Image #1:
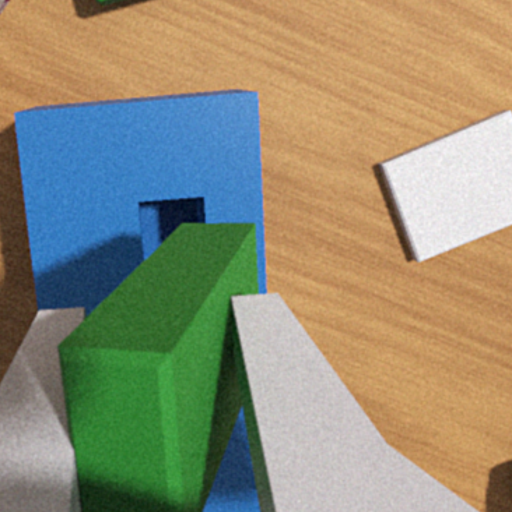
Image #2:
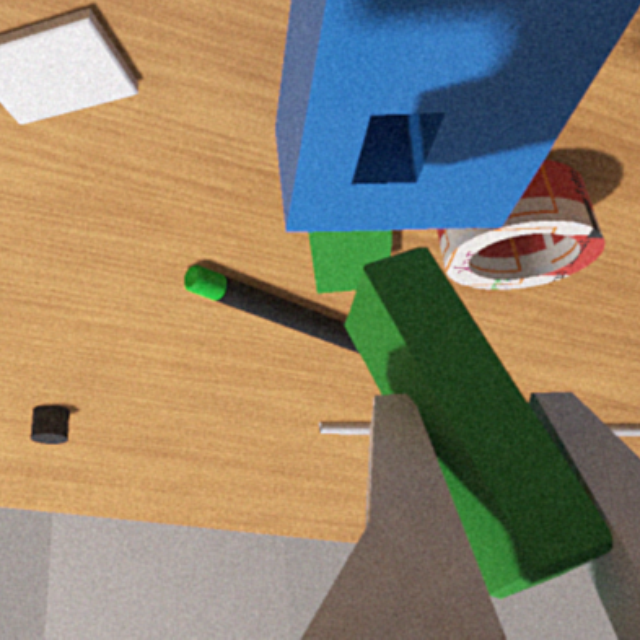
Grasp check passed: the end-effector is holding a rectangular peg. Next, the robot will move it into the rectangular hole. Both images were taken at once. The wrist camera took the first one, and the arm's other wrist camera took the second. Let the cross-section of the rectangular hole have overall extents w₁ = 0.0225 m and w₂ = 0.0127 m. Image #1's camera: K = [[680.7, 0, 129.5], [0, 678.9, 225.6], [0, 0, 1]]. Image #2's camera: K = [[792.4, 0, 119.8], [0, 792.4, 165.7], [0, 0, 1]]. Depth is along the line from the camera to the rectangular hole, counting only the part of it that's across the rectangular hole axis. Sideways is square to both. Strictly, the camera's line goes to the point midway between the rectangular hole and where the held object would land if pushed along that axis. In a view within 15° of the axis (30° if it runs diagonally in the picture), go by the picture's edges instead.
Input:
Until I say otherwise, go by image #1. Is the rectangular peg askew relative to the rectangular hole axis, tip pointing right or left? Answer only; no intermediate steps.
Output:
Right
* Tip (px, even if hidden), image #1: (223, 285)
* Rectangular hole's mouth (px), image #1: (175, 255)
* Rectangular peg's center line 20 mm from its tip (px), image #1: (191, 338)
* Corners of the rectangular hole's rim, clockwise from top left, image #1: (137, 201), (204, 196), (211, 307), (147, 312)
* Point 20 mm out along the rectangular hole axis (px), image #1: (181, 286)
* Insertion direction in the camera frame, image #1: [0.01, -0.22, 0.98]
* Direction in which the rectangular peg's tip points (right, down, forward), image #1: [0.33, -0.26, 0.91]
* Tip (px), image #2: (380, 283)
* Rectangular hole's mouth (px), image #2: (395, 150)
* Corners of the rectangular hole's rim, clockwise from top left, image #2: (370, 114), (445, 112), (416, 182), (350, 184)
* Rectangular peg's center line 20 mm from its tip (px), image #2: (444, 392)
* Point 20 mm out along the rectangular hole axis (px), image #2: (414, 246)
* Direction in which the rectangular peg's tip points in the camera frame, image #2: [-0.30, -0.76, 0.58]
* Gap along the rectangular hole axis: 26.1 mm
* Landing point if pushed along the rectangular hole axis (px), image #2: (358, 156)
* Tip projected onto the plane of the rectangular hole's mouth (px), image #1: (207, 245)
